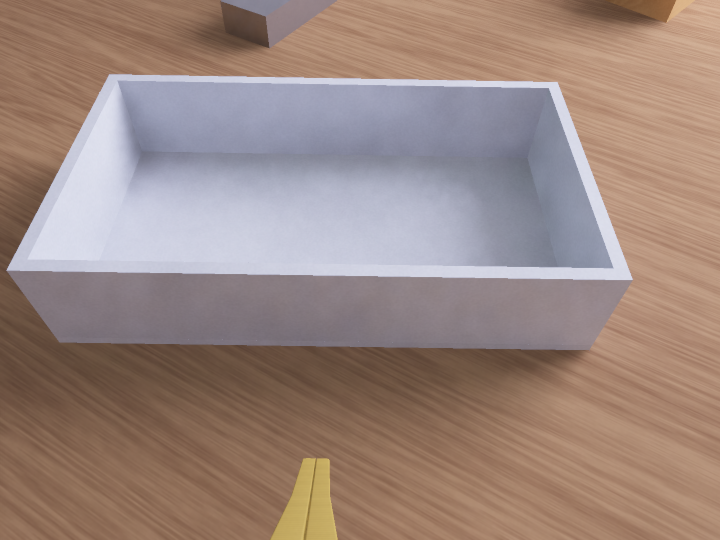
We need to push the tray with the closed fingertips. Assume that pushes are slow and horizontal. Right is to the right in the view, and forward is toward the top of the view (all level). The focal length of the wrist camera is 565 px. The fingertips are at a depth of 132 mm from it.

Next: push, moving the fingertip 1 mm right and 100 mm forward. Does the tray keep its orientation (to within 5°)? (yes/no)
yes

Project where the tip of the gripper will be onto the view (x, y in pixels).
(332, 183)

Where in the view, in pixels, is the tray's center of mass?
(330, 213)

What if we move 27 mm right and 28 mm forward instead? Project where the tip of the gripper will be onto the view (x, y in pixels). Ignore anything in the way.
(422, 368)

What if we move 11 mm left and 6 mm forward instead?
(272, 445)
